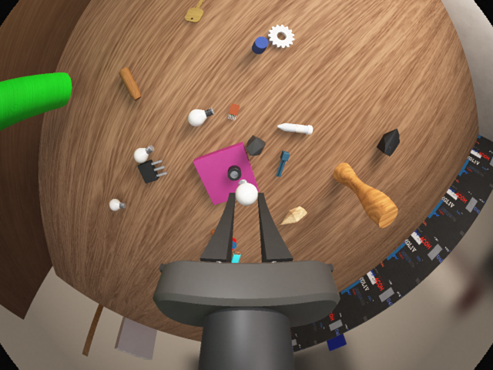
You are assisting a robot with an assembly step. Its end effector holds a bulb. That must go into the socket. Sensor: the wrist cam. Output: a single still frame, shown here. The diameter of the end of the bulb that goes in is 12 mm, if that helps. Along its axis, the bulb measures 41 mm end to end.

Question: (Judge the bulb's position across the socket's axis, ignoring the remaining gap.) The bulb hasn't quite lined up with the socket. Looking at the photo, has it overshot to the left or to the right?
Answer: It has overshot to the right.
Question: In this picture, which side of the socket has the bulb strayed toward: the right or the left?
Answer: It has strayed toward the right.
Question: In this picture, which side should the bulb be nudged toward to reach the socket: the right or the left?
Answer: It should be nudged toward the left.
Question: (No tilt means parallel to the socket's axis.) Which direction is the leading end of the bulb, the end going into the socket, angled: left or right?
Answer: left
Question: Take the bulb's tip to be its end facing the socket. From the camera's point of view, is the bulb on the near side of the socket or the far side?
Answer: The near side.
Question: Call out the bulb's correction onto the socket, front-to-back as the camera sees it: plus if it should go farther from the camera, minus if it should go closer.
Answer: +12.8 mm
